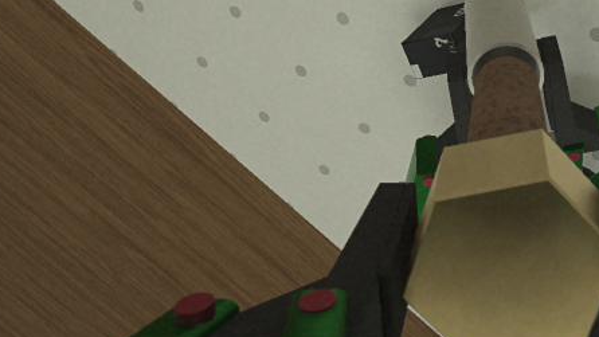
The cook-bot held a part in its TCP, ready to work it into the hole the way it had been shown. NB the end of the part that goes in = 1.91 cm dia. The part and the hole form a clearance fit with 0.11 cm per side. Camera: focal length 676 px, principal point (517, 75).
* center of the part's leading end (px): (506, 87)
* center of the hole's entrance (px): (506, 77)
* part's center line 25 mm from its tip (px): (507, 114)
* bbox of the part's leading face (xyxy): [475, 56, 538, 117]
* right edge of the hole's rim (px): (539, 72)
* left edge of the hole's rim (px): (472, 82)
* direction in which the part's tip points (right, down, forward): [-0.02, -0.27, 0.96]
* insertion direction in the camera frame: [-0.08, -0.44, 0.90]
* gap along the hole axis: 7.9 mm
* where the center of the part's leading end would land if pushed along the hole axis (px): (505, 75)

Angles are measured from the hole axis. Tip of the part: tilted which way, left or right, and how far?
2° to the right

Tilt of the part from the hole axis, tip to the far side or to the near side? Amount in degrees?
far side, 11°

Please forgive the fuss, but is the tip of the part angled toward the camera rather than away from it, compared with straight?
No
